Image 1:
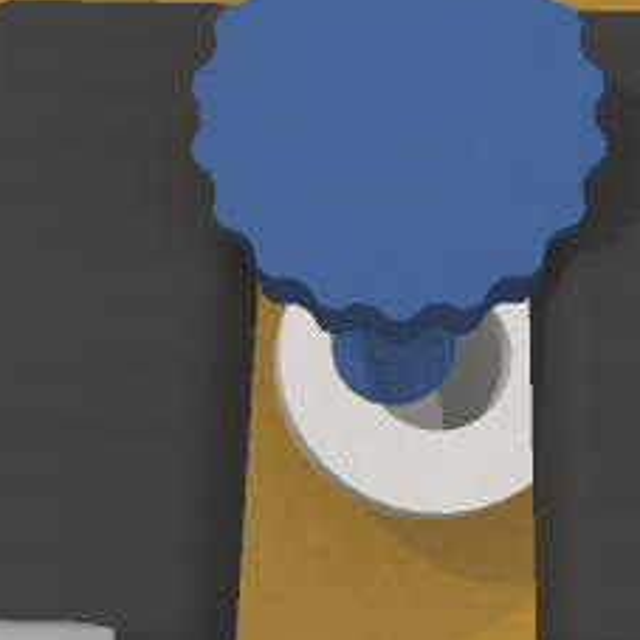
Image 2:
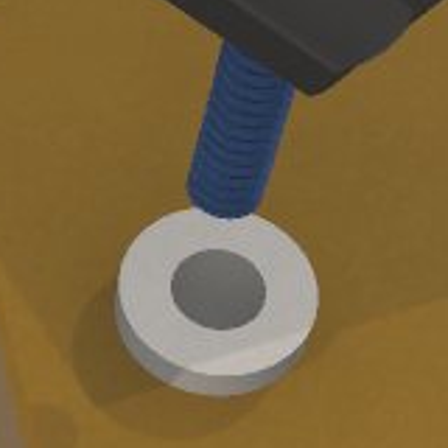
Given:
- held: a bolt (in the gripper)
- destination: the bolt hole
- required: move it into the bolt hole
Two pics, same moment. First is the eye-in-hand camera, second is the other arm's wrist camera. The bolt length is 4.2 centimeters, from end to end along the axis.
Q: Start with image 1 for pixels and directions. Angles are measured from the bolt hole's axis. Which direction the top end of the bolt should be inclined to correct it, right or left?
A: It should be inclined to the right.
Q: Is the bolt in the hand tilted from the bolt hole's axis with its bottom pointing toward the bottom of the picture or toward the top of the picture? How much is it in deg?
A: down, 2.6 deg
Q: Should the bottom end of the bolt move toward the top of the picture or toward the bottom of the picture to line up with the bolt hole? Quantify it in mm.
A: up, 0.8 mm
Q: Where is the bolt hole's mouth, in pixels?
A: (437, 356)
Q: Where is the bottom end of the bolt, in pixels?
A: (393, 346)
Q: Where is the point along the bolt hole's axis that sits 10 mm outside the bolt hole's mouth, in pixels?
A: (464, 325)
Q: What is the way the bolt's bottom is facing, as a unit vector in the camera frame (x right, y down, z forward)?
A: [0.01, 0.22, 0.98]
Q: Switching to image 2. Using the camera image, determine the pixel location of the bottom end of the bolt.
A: (223, 192)
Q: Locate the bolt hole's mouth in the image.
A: (218, 289)
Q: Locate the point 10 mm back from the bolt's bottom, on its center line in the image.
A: (251, 93)
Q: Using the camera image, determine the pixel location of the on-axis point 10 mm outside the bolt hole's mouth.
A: (238, 213)
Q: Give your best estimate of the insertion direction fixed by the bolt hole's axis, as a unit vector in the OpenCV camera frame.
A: [-0.04, 0.41, 0.91]
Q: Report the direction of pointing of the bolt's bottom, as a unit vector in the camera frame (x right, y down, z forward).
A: [-0.09, 0.51, 0.86]
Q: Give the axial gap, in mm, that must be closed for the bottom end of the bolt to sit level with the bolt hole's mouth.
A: 8.2 mm
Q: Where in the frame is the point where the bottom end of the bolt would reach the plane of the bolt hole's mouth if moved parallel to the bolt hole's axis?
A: (208, 255)
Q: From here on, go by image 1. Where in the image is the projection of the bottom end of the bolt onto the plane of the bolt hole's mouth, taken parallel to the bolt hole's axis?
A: (374, 370)
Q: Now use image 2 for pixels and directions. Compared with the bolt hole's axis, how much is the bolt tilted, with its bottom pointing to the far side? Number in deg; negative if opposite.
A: -6.8
